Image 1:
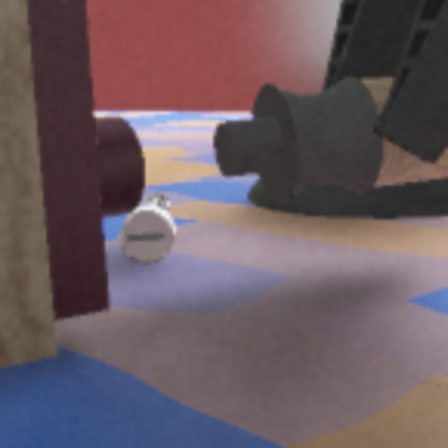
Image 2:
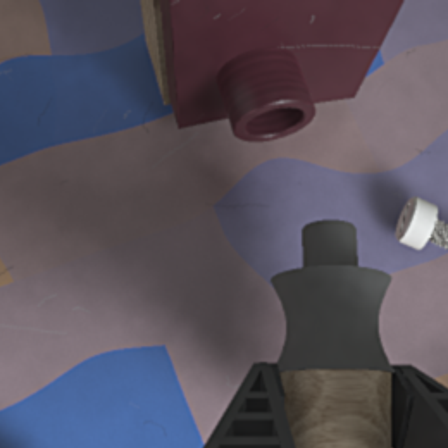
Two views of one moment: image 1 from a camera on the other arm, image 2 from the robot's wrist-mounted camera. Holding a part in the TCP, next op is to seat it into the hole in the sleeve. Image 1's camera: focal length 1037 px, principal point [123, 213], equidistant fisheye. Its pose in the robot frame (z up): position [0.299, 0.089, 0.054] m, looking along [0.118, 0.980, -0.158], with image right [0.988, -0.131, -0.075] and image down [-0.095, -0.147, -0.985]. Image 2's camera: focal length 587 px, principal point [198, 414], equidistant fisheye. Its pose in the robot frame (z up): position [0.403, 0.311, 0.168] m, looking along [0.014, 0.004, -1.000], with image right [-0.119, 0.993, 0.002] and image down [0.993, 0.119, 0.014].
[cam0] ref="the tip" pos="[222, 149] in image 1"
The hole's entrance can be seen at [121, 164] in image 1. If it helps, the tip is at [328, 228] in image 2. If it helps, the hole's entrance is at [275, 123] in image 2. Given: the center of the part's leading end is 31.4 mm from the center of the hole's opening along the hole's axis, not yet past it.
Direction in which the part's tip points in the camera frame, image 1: [-0.96, 0.13, -0.23]
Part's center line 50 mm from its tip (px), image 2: [333, 427]
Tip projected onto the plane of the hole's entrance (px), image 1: [111, 164]
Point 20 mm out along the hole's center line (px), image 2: [296, 190]
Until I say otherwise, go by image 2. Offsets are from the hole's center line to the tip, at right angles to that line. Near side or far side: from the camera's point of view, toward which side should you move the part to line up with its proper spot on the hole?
Near side
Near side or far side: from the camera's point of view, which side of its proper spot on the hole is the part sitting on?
Far side
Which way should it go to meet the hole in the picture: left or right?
Left
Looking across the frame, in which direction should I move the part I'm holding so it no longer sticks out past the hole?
To the left.
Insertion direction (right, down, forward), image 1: [-0.88, 0.14, -0.46]
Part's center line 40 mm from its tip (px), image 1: [365, 133]
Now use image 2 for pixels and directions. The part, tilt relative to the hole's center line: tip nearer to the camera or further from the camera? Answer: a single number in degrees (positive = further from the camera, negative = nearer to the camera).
+5
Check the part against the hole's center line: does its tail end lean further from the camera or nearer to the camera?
Nearer
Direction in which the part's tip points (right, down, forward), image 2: [0.00, -1.00, 0.00]
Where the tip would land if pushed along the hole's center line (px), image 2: [293, 120]
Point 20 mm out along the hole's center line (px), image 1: [195, 154]
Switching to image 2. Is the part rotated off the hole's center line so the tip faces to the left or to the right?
Right
